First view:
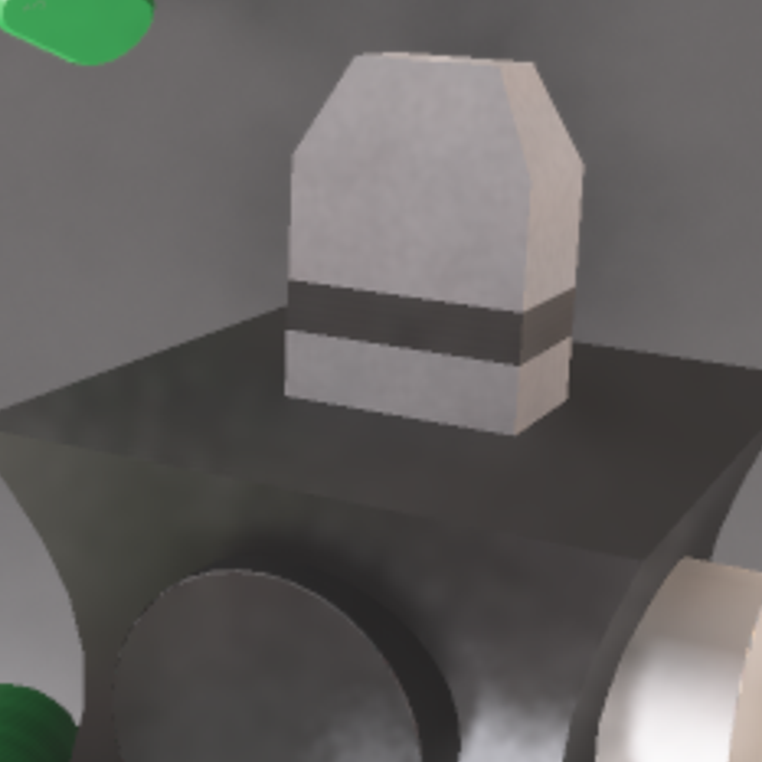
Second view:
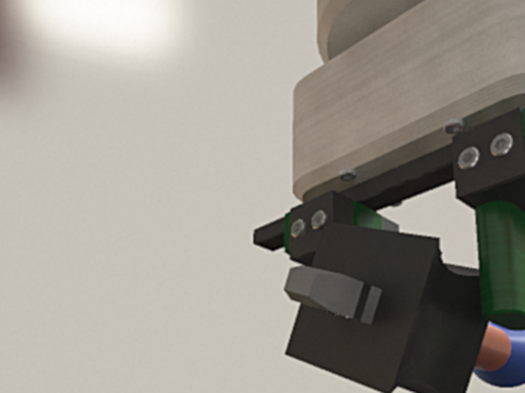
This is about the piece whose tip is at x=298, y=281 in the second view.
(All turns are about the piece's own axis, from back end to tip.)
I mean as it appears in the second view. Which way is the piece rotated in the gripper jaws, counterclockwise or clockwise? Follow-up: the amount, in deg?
clockwise, 24°
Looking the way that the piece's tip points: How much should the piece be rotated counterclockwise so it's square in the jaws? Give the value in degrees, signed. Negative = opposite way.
-24
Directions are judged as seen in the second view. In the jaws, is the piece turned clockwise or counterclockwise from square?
clockwise
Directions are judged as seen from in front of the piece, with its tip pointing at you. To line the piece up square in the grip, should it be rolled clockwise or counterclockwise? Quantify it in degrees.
counterclockwise, 24°
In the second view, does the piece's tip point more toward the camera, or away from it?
toward
